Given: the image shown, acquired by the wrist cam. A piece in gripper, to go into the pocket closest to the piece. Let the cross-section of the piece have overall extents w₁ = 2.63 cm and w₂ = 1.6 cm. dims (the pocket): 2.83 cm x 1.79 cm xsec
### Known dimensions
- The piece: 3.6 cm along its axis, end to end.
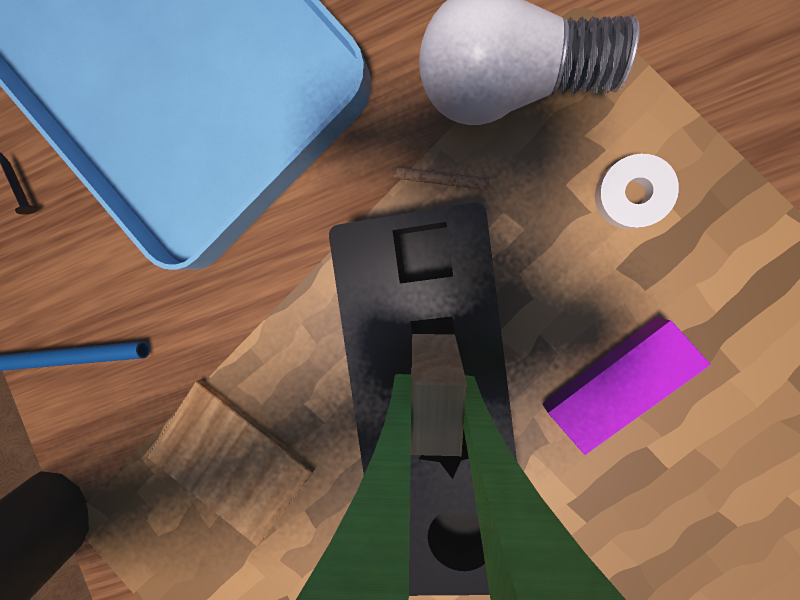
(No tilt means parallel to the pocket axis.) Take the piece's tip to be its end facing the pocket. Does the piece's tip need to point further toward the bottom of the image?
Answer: Yes

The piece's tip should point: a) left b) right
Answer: b

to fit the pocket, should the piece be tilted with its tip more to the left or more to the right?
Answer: right

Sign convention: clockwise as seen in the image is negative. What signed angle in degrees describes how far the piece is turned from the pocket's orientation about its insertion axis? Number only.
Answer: -9

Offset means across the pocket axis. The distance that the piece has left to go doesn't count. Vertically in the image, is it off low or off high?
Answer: Low

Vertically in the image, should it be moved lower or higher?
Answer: Higher

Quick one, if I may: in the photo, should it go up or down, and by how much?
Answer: Up, 2.1 mm
